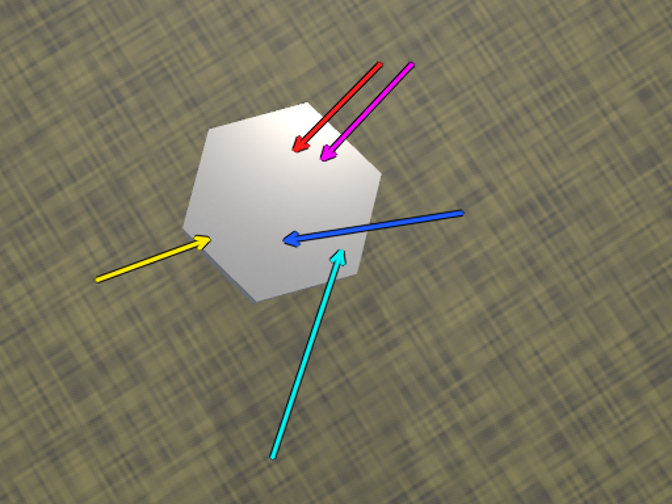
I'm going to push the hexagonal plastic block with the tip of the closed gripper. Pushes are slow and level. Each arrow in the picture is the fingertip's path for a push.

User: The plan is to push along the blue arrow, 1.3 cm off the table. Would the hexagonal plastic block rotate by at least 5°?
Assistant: Yes
